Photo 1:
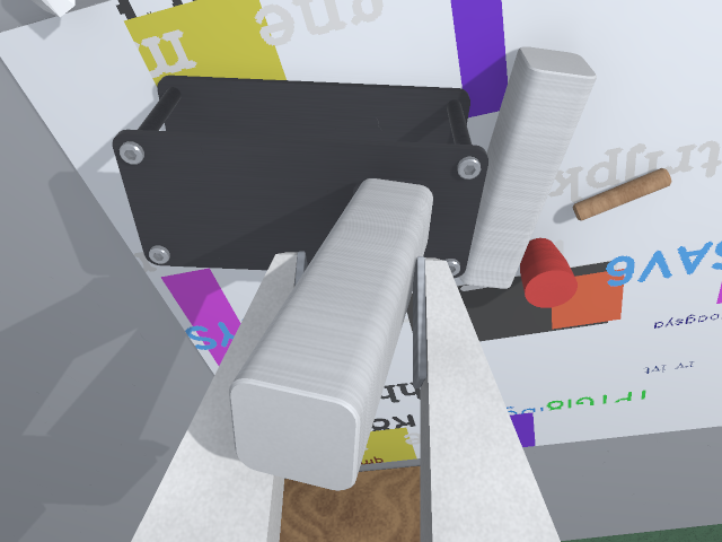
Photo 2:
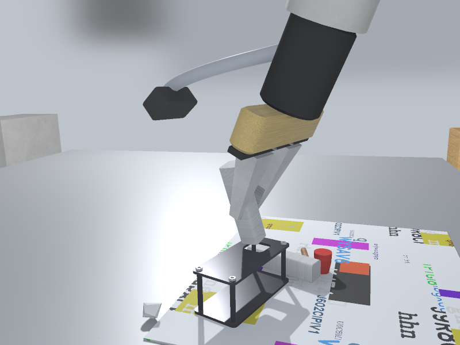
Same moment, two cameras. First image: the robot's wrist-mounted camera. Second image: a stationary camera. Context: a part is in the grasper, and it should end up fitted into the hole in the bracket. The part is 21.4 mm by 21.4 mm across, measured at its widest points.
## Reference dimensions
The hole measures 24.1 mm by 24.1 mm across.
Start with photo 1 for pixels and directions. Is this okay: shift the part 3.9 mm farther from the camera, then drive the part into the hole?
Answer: No. Tilt the part's rear end 12° right and 10° farther from the camera, pivoting on its tip. Then make that move, and guide it straight in.
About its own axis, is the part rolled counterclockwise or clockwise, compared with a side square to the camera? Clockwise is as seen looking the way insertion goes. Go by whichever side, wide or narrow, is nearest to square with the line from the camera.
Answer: counterclockwise
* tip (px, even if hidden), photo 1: [394, 215]
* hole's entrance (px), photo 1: [391, 212]
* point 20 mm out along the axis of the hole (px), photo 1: [392, 253]
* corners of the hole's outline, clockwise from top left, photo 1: [353, 177], [435, 180], [426, 245], [351, 242]
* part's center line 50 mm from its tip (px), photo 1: [350, 311]
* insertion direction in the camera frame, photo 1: [0.03, -0.65, 0.76]
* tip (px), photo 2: [254, 239]
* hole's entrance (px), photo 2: [257, 246]
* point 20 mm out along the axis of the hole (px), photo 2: [256, 228]
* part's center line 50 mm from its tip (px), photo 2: [241, 196]
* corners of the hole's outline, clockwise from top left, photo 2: [241, 247], [253, 240], [272, 245], [261, 252]
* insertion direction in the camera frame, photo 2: [0.02, 0.98, 0.21]
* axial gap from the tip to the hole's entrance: 6.9 mm
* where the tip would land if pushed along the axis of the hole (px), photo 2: [254, 245]
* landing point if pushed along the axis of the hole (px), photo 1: [393, 202]
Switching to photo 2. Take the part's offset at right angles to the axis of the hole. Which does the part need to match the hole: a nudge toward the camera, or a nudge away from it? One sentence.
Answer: It needs a nudge toward the camera.
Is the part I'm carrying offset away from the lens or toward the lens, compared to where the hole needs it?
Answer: It's offset away from the lens.
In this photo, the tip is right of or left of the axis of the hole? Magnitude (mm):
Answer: left, 3.2 mm
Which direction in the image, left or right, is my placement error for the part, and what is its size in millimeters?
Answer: Left, 3.2 mm
